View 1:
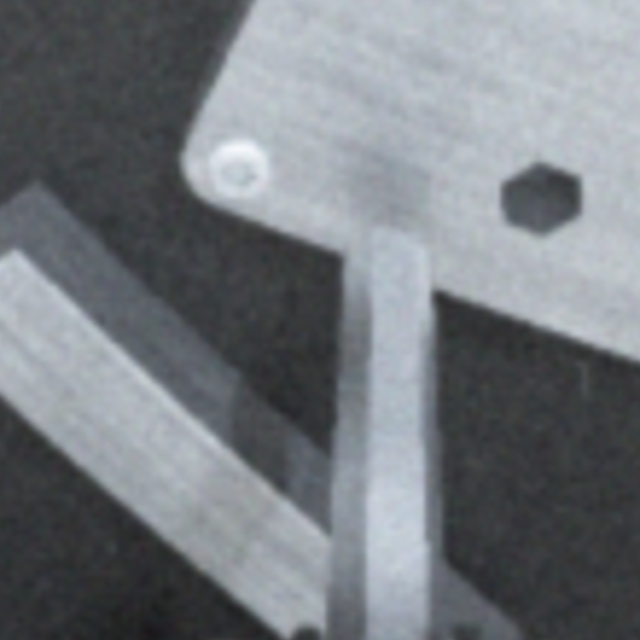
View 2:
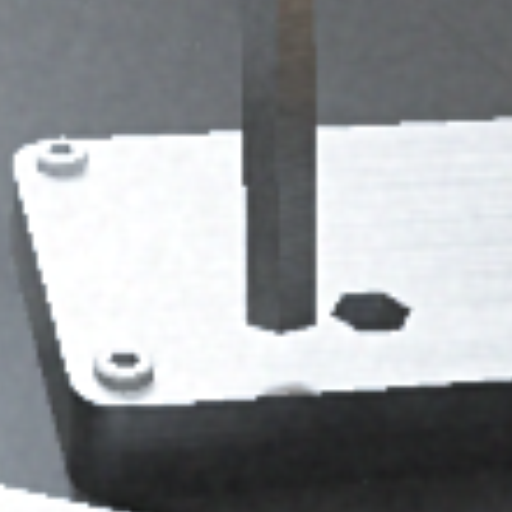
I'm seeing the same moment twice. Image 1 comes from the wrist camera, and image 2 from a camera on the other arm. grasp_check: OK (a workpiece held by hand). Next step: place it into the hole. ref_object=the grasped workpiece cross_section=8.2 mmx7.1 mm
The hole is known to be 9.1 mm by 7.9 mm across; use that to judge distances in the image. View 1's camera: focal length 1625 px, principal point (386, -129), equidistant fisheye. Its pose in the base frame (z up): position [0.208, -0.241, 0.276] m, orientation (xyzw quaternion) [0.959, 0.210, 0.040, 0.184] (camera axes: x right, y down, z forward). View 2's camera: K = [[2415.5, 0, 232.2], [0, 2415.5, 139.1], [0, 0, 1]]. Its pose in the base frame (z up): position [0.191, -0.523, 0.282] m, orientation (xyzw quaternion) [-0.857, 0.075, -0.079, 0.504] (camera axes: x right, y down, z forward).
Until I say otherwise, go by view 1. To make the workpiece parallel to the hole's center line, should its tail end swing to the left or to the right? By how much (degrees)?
1 deg left
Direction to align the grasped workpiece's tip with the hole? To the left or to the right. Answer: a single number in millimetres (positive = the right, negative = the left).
+15.2
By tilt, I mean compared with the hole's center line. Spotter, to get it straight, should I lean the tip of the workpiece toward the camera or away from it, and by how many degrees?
Toward the camera, 7°
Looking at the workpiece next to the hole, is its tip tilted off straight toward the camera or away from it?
Its tip is tilted off away from the camera.
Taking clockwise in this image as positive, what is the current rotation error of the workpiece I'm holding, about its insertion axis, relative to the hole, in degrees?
-14°
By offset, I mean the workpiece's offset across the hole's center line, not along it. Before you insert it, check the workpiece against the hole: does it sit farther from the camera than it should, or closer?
Farther
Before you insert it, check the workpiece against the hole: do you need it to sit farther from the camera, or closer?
Closer
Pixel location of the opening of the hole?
(541, 199)
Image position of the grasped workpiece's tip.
(387, 260)
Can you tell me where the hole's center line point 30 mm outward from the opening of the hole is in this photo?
(570, 396)
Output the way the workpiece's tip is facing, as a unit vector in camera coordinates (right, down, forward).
[0.00, -0.25, 0.97]
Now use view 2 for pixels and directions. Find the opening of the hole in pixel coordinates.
(371, 312)
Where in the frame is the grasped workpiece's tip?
(281, 319)
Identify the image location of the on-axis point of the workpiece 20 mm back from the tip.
(280, 138)
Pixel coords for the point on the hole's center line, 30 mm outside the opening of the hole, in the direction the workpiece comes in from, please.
(397, 62)
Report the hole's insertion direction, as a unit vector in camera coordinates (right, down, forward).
[-0.06, 0.88, 0.48]
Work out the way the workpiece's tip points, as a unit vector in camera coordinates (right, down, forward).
[0.02, 0.92, 0.39]
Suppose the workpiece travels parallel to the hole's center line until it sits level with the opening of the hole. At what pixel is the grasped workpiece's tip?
(277, 367)
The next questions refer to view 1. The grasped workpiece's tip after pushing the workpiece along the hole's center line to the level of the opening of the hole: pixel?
(387, 226)
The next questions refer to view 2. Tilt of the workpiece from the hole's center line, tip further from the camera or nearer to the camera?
nearer
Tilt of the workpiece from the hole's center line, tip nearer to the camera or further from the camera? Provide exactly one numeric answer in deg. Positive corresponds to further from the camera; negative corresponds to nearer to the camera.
-5
